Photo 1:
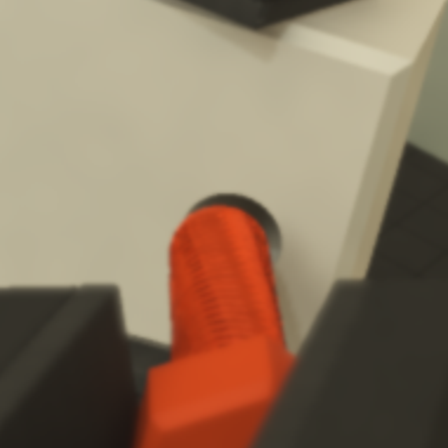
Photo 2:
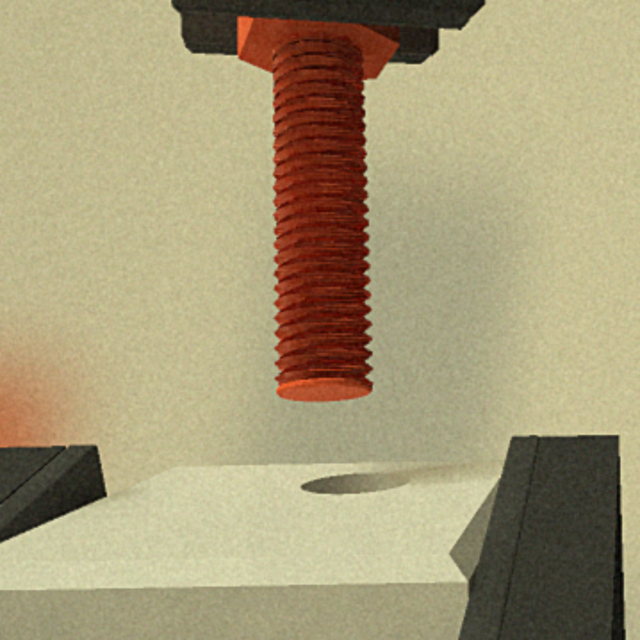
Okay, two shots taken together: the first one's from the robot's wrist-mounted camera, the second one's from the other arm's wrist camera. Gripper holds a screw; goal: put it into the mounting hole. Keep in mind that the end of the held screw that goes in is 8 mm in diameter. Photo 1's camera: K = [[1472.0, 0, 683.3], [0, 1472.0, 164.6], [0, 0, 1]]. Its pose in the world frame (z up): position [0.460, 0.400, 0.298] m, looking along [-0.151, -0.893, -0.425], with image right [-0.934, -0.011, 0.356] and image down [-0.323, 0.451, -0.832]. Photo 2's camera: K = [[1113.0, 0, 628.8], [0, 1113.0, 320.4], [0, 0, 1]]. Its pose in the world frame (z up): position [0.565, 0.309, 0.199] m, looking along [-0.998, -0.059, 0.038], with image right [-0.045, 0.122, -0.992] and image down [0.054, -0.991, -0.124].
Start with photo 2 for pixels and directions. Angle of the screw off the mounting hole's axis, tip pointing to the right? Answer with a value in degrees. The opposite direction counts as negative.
-1
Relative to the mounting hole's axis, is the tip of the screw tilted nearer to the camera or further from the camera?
nearer
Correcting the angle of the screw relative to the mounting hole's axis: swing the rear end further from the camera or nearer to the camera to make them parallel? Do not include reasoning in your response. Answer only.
nearer
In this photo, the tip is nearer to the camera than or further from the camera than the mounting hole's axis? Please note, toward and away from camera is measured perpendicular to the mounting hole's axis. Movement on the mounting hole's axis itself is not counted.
further
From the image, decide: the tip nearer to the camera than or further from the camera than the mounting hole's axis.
further
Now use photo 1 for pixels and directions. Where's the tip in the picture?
x=218, y=248
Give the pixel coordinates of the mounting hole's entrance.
x=231, y=239
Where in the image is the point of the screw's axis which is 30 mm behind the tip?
x=237, y=427
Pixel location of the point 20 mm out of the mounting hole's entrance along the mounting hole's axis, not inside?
x=165, y=338
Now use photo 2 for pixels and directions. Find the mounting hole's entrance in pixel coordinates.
x=356, y=483
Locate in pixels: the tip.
x=325, y=394
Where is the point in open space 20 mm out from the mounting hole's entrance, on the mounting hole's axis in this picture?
x=347, y=239
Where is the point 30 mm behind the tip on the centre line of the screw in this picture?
x=318, y=59
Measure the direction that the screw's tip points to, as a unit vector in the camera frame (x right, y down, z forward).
[0.08, 0.97, -0.23]
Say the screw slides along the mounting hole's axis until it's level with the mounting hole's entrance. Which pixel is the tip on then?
x=328, y=483
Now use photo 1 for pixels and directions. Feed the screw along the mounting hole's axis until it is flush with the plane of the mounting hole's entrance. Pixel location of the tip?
x=240, y=216
